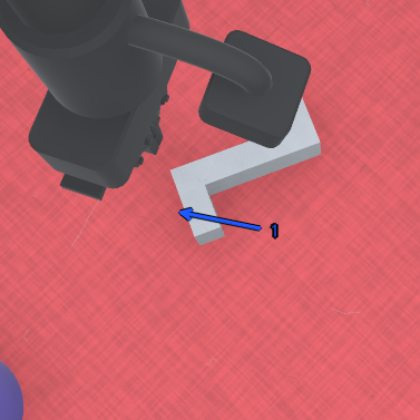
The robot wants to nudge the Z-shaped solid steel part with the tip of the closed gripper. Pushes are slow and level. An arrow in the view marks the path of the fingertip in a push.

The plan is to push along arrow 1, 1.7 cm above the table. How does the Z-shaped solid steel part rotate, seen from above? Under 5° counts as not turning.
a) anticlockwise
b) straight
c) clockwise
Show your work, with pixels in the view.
The push goes from (259, 228) to (181, 212).
In the view, it goes mostly left.
The center of mass is at (247, 162).
The push's line passes below the center of mass.
Pushing left, below the center of mass, turns it clockwise.
Answer: c
